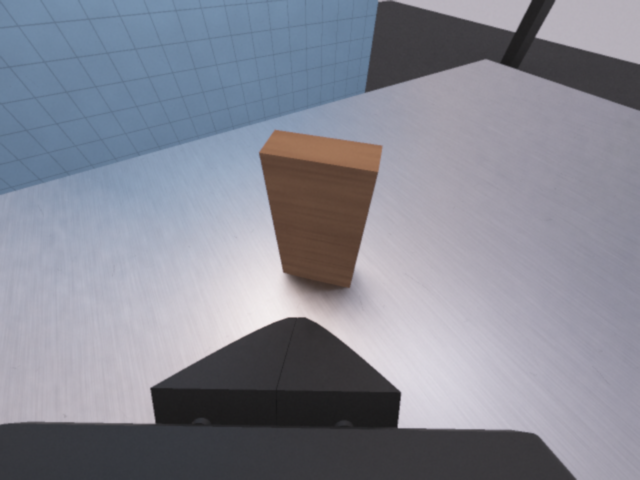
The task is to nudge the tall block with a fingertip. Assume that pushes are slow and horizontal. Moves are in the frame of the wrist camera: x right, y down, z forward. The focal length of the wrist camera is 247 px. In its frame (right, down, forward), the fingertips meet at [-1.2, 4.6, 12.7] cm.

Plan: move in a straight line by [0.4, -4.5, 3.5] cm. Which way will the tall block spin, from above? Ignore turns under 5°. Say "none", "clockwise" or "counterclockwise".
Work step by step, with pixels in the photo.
The push goes from [297, 330] to [308, 242].
In the photo, it goes mostly up.
The center of mass is at [320, 225]. Projected to the push's height, it's at [319, 257].
The push's line passes left of the center of mass.
Pushing up, left of the center of mass, turns it clockwise.
Answer: clockwise

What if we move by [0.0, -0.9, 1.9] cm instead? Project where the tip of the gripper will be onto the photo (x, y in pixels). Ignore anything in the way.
[300, 303]
